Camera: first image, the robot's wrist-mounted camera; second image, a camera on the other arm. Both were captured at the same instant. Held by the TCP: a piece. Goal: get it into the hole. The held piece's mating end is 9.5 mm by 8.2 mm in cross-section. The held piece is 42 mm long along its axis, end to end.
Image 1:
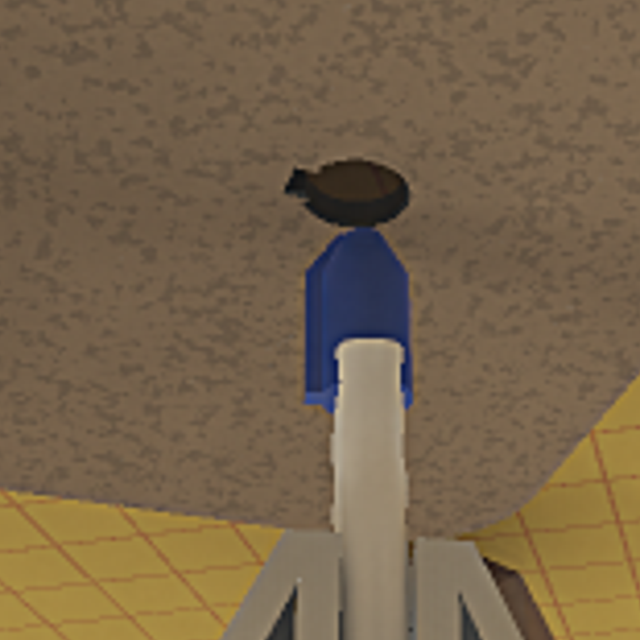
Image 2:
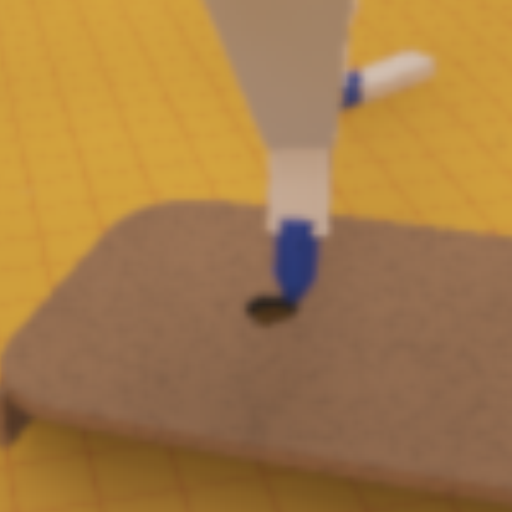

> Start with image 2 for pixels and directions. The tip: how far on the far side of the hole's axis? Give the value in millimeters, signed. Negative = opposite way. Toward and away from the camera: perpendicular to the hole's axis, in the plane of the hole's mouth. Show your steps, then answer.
Image 2: tip at (293, 296), hole at (272, 307)
Image 1: tip at (363, 237), hole at (355, 194)
Let g be the gap along the axis, d the offset away from image 2's camera, and s the offset to the right in image 2
s ≈ 4.0 mm
In image 2 it looks 2.0 mm out along the axis: 0.86 g + 0.52 d = 2.0
In image 1 it looks 0.8 mm across the axis (right is positive): 1.0 d + 0.05 s = 0.8
Solving: g = 2.0 mm, d = 0.6 mm
=> 0.6
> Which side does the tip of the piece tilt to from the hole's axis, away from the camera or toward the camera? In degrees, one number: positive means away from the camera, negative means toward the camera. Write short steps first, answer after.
If it were straight, the piece would be seen about 59° from end-on
It's seen about 61° from end-on
Its rear end leans 61 - 59 = 2° away from the camera, so its tip points toward the camera
=> -2
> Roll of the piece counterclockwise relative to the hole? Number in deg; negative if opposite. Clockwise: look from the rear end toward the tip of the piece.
12
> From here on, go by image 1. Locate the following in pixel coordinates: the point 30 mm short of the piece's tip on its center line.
(369, 540)
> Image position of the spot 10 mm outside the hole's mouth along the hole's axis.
(353, 284)
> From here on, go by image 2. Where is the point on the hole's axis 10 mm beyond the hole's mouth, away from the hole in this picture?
(270, 259)
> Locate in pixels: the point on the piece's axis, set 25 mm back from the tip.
(300, 169)
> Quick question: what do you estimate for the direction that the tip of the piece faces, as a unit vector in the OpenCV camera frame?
[0.00, 0.89, 0.46]
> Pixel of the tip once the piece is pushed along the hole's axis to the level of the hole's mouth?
(294, 305)
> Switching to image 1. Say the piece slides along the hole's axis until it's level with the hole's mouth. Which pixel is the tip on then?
(363, 221)
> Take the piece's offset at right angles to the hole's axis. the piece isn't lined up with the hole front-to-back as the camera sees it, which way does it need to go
forward, toward the camera
